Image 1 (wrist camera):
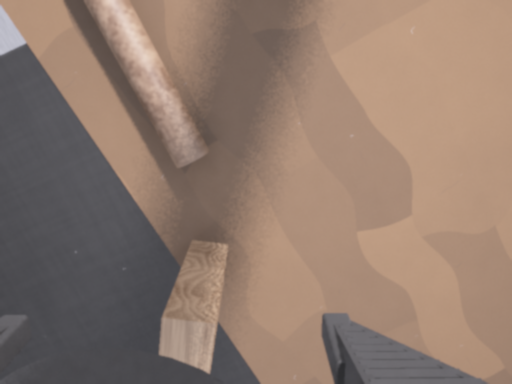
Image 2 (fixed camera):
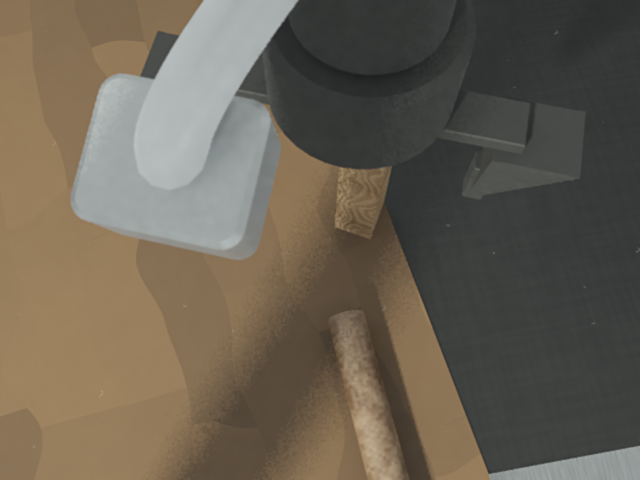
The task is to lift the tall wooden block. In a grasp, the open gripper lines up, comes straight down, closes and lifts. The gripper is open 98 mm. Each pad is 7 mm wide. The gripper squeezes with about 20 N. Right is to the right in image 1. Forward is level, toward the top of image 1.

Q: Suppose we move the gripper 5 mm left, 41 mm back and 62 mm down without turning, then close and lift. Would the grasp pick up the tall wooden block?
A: Yes.

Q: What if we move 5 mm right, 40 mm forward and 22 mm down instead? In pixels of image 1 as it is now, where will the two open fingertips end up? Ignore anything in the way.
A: (61, 194) and (330, 193)

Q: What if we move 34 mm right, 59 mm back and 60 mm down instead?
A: (174, 359) and (364, 358)

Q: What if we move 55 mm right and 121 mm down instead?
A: (222, 214) and (379, 213)

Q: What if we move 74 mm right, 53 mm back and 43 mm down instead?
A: (250, 372) and (457, 370)

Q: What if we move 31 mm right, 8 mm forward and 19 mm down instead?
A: (135, 279) and (395, 277)

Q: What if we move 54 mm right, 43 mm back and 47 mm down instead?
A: (209, 349) and (414, 347)
